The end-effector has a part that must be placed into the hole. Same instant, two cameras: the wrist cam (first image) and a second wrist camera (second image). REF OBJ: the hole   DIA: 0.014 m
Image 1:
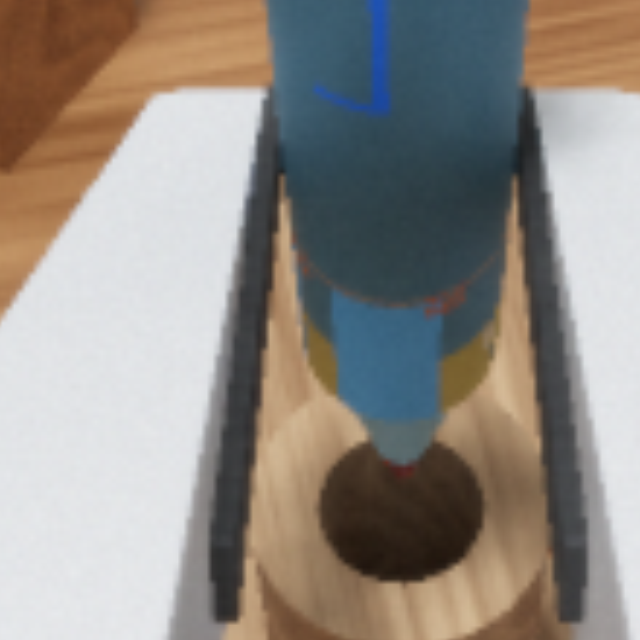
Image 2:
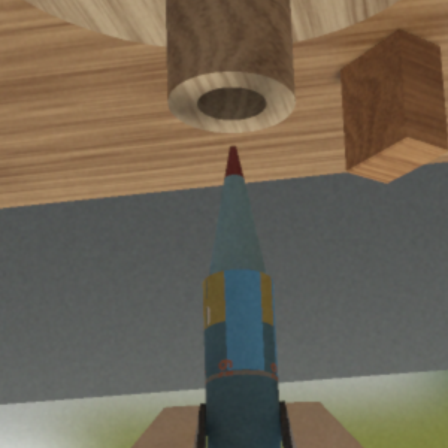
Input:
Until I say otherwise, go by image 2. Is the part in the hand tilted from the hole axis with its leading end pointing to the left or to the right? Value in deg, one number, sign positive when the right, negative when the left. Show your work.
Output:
Leading end at [233, 147]
50 mm back along its center line: [242, 388]
If it were straight, that would be at [241, 394]
The difference has a component of 0.8 px to the right
At about 5.42 px/mm, that's 0.8 / 5.42 = 0.1 mm
Its rear end leans asin(0.1 / 50) = 0° that way
Answer: 0
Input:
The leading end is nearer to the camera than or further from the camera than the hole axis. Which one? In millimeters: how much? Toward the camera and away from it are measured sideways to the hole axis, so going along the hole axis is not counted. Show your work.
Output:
Image 2: leading end at [233, 147], hole at [231, 104]
Image 1: leading end at [402, 471], hole at [401, 507]
Let g be the gap along the axis, d the offset away from image 2's camera, and s the offset to the right in image 2
s ≈ -0.1 mm
In image 2 it looks 8.2 mm out along the axis: 0.89 g + 0.46 d = 8.2
In image 1 it looks 2.9 mm out along the axis: 0.4 g + 0.92 d = 2.9
Solving: g = 9.8 mm, d = -1.1 mm
Answer: nearer, 1.1 mm
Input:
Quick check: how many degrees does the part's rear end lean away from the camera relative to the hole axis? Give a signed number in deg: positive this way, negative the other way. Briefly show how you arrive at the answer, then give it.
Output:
If it were straight, the part would be seen about 65° from end-on
It's seen about 59° from end-on
Its rear end leans 65 - 59 = 6° nearer to the camera, so its leading end points further from the camera
Answer: -6
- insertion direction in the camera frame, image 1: [0.00, 0.66, 0.75]
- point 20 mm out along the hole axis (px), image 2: [235, 197]
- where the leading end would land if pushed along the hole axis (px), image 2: [231, 101]
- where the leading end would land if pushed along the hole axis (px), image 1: [402, 518]
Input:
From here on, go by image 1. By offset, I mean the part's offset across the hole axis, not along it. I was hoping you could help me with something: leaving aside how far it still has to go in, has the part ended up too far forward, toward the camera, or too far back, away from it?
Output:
forward
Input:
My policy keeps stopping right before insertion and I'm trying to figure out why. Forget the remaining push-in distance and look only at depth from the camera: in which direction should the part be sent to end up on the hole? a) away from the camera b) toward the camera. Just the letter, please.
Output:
a
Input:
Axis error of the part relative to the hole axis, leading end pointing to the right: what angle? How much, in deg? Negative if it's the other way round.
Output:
0
